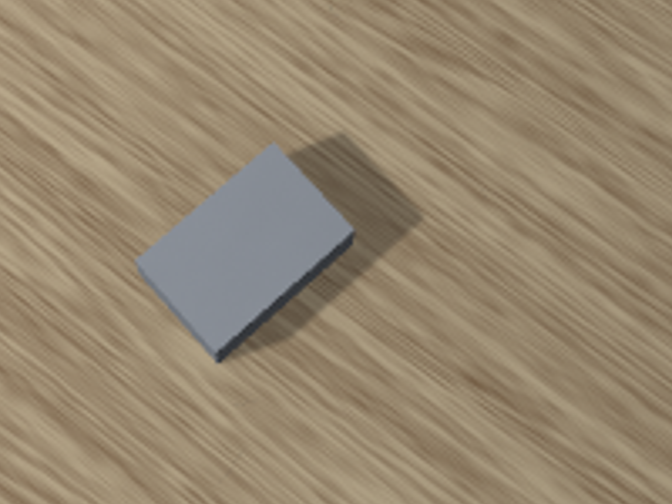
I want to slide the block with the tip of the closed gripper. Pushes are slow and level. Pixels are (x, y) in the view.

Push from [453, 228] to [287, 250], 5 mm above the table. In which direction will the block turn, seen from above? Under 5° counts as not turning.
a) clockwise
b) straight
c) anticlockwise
b
